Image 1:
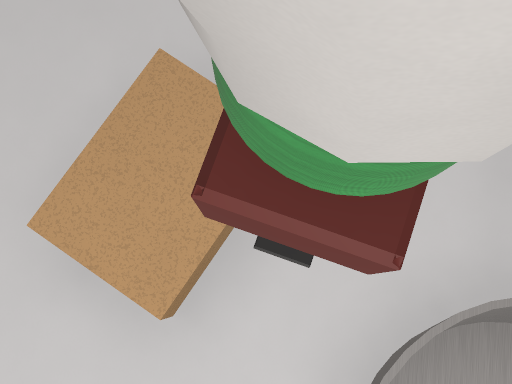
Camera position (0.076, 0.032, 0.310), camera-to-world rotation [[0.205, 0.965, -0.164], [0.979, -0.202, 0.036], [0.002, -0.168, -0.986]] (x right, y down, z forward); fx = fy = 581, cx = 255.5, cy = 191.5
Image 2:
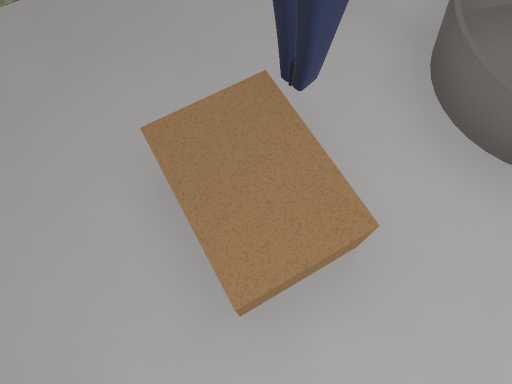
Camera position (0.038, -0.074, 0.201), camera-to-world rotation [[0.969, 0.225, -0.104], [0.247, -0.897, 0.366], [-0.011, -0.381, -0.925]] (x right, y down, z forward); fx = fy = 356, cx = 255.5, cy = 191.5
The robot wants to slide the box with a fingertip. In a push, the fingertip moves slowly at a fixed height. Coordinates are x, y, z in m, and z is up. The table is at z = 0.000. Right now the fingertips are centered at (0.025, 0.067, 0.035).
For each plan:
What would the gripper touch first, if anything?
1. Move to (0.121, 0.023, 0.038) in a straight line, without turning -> Nothing
